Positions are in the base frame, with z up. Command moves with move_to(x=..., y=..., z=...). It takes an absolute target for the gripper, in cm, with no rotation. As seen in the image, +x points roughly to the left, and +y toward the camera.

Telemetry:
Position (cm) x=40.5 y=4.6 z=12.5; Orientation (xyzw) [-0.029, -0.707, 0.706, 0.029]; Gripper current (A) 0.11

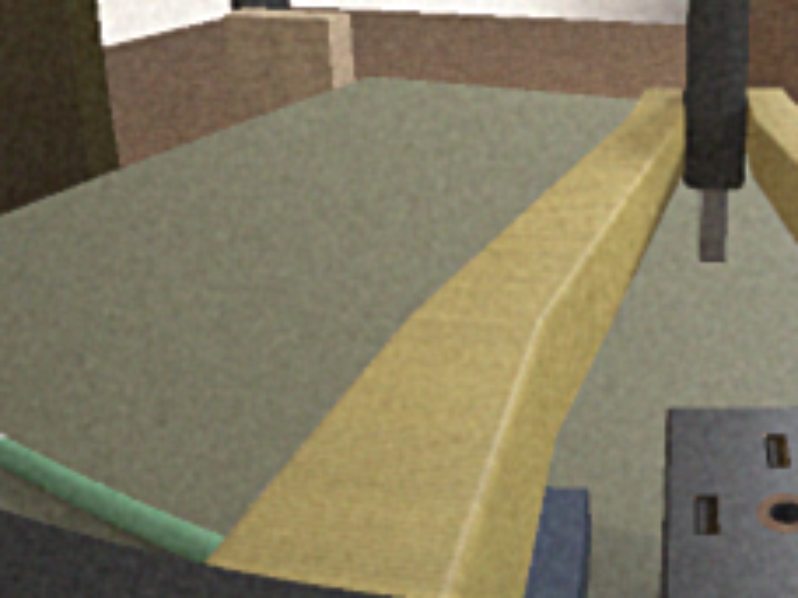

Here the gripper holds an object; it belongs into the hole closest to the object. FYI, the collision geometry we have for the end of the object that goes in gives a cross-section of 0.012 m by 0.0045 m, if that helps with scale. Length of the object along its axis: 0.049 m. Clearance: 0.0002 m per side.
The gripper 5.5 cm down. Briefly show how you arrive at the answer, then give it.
Now at x=40.5 y=4.6 z=12.5
Move by x=0.0 y=0.0 z=-5.5
x: 40.5 + 0.0 = 40.5
y: 4.6 + 0.0 = 4.6
z: 12.5 - 5.5 = 7.0
=> move_to(x=40.5, y=4.6, z=7.0)
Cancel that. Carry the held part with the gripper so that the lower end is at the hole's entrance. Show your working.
Now at x=40.5 y=4.6 z=12.5
Move by x=0.0 y=0.0 z=-5.8
x: 40.5 + 0.0 = 40.5
y: 4.6 + 0.0 = 4.6
z: 12.5 - 5.8 = 6.7
=> move_to(x=40.5, y=4.6, z=6.7)
